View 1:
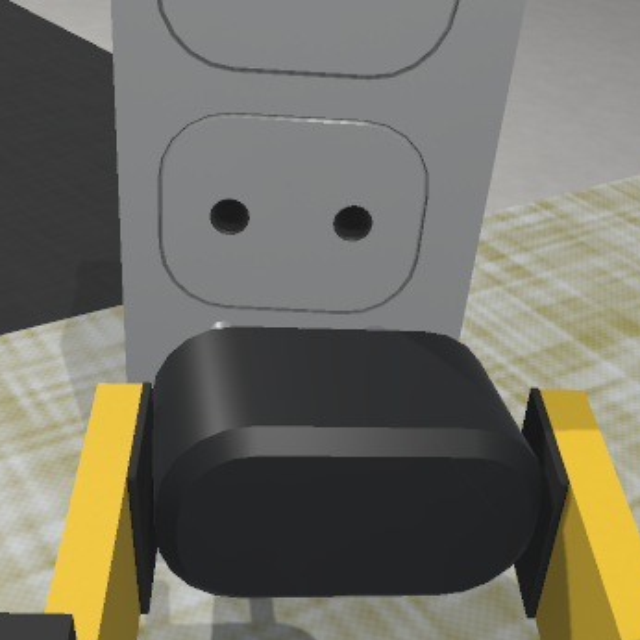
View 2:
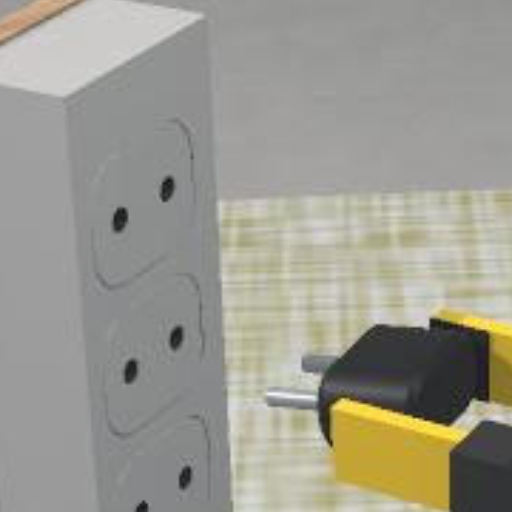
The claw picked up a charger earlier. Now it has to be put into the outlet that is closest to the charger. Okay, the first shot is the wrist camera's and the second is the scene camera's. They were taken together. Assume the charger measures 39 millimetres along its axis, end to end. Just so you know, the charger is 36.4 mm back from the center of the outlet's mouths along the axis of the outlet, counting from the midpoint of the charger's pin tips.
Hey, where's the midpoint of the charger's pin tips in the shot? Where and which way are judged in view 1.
(299, 337)

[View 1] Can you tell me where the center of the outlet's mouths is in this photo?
(291, 220)

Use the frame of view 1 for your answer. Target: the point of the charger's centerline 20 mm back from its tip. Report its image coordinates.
(324, 421)

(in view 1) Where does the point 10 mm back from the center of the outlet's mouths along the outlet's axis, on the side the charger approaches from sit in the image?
(291, 251)

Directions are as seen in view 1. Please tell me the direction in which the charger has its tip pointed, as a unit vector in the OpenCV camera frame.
[-0.12, -0.55, 0.83]

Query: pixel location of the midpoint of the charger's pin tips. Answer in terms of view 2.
(286, 379)

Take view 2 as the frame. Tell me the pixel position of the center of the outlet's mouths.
(154, 354)

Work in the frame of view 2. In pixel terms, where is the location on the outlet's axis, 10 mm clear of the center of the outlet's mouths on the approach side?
(189, 363)

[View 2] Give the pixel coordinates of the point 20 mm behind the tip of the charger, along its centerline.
(367, 386)

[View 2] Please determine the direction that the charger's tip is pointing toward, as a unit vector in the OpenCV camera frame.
[-0.86, -0.10, 0.50]

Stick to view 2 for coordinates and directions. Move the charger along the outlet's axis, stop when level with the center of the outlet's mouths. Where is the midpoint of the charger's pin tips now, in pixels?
(154, 345)

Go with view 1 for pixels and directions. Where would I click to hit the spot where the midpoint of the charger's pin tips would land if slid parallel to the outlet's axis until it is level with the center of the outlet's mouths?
(295, 207)

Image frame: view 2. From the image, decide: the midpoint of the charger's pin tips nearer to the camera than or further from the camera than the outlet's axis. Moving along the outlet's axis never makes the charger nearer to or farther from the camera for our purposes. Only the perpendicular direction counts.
Nearer

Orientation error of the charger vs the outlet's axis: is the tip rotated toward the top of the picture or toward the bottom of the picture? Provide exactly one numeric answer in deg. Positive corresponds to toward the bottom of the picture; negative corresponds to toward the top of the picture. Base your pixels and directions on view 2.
+8

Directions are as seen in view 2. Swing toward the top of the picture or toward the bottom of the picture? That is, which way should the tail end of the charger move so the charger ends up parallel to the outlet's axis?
Down

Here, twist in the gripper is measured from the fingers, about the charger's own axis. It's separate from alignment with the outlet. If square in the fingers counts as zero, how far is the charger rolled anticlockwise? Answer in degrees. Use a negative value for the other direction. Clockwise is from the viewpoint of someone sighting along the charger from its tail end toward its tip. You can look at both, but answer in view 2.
-4

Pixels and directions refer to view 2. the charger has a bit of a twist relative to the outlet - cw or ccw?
cw

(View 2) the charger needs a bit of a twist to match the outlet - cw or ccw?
ccw

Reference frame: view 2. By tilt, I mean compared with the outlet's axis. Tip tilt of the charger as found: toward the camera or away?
As found, the tip is tilted 3° toward the camera.

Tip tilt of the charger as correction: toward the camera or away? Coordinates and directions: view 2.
As correction, the tip should be tilted 3° away from the camera.
